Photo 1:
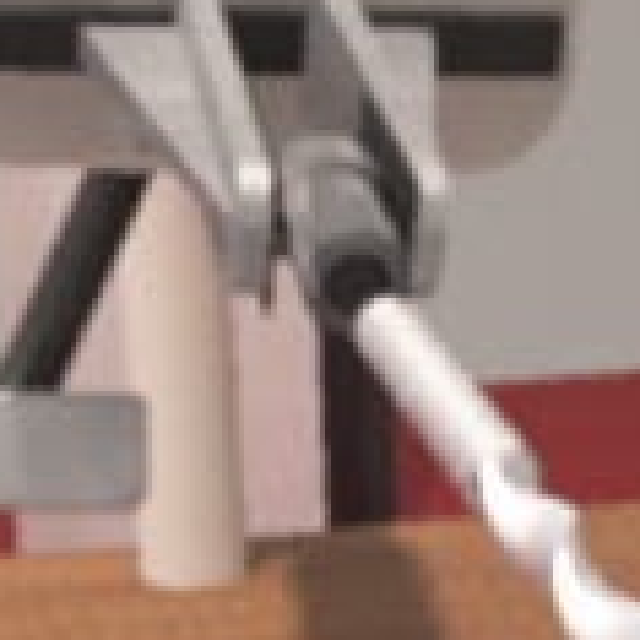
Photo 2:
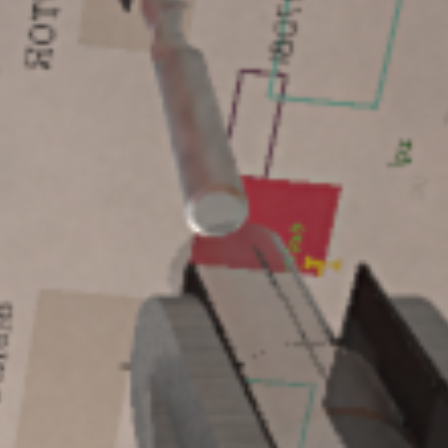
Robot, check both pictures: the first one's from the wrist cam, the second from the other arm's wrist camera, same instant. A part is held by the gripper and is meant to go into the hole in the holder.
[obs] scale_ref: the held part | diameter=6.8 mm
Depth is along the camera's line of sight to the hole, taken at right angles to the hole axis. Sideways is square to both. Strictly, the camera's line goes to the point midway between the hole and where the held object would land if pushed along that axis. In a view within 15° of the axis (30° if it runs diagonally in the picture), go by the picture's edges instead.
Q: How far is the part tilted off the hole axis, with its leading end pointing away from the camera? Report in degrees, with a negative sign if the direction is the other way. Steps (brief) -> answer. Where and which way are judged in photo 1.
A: Leading end at (384, 326)
50 mm back along its center line: (558, 555)
If it were straight, that would be at (484, 556)
The difference has a component of 29.1 px farther from the camera
At about 10.16 px/mm, that's 29.1 / 10.16 = 2.9 mm
Its back end leans asin(2.9 / 50) = 3° that way, so its leading end points closer to the camera
=> -3
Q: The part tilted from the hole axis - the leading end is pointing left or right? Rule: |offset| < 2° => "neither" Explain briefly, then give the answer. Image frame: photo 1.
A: Leading end at (384, 326)
50 mm back along its center line: (558, 555)
If it were straight, that would be at (484, 556)
The difference has a component of 68.4 px right
At about 12.36 px/mm, that's 68.4 / 12.36 = 5.5 mm
Its back end leans asin(5.5 / 50) = 6° that way, so its leading end points left
=> left
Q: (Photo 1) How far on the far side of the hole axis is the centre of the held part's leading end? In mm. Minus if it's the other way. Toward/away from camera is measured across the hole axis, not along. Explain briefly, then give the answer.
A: Photo 1: leading end at (384, 326), hole at (356, 283)
Photo 2: leading end at (217, 213), hole at (228, 272)
Let g be the gap along the axis, d the offset away from photo 1's camera, and s the offset to the right in photo 1
s ≈ 0.9 mm
In photo 1 it looks 5.4 mm out along the axis: 0.39 g + 0.92 d - 0.01 s = 5.4
In photo 2 it looks 6.3 mm out along the axis: 0.61 g + 0.44 d - 0.66 s = 6.3
Solving: g = 10.2 mm, d = 1.6 mm
=> 1.6
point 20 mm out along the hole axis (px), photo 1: (386, 354)
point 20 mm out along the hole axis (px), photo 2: (182, 177)
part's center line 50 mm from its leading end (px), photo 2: (170, 31)
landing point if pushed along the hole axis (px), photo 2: (243, 265)
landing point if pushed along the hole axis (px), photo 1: (368, 290)
